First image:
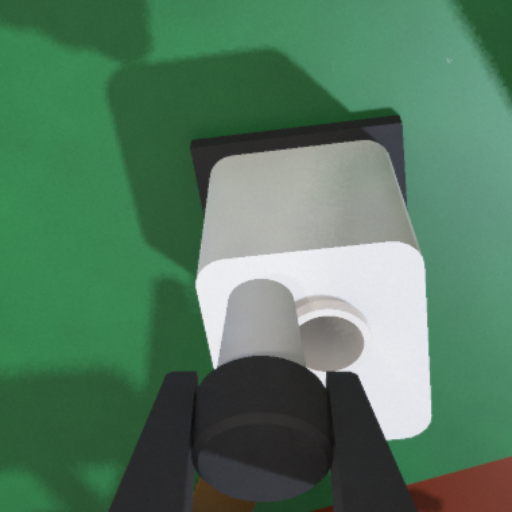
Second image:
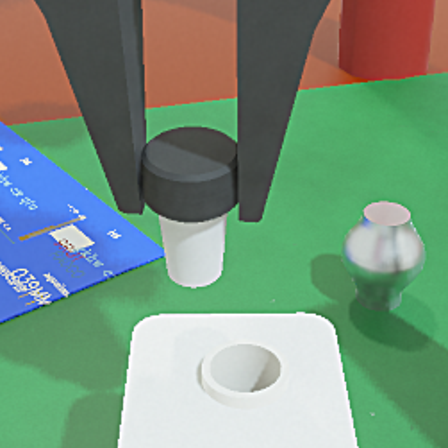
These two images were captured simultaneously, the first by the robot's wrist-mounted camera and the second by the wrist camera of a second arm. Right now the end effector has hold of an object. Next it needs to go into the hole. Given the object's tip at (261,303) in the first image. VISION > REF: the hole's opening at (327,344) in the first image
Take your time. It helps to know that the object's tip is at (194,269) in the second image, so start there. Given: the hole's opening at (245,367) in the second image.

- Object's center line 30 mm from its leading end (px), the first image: (262,455)
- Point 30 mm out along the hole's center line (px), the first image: (341,473)
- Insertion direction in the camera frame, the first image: [0.03, -0.44, 0.90]
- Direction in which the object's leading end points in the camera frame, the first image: [0.02, -0.52, 0.85]
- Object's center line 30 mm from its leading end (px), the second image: (191,155)
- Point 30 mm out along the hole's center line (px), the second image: (247,245)
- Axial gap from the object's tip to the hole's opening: 10 mm
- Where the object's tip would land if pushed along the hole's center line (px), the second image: (195,306)
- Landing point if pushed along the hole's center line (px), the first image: (261,268)

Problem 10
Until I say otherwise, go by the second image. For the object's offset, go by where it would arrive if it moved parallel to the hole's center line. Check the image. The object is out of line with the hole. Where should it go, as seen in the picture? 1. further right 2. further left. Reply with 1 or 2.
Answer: 1

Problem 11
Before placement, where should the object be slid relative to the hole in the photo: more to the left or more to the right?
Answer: It should be slid more to the right.

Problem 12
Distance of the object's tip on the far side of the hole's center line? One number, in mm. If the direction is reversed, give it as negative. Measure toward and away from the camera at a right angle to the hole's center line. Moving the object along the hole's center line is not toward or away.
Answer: 21

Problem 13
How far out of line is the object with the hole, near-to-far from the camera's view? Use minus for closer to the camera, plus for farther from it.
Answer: +21 mm
